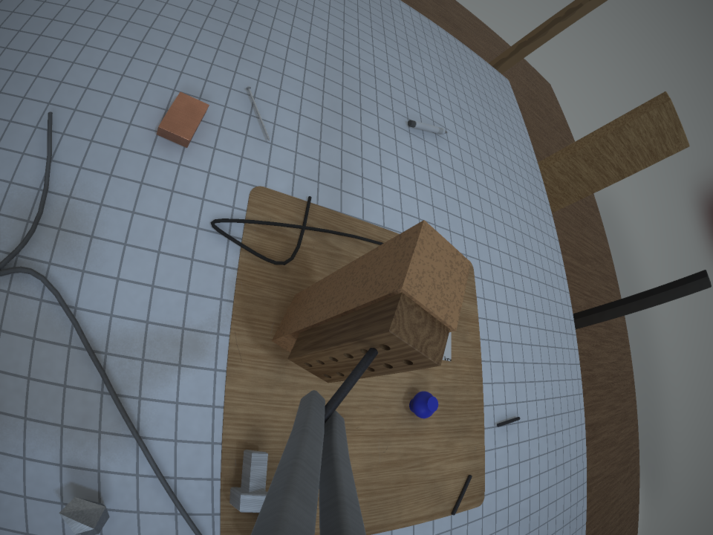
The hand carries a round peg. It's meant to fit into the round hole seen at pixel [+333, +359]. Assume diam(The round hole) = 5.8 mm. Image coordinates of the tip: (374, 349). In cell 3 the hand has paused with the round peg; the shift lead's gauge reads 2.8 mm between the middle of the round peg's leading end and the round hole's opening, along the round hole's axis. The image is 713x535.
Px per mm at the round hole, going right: 1.7
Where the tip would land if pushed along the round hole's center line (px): (376, 345)

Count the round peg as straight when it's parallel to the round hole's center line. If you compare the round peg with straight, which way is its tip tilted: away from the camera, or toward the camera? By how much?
Away from the camera, 7 degrees

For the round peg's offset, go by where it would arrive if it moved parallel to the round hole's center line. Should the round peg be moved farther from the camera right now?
Yes

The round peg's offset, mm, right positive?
18 mm

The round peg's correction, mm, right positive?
-18 mm

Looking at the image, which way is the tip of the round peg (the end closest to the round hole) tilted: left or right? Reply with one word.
right
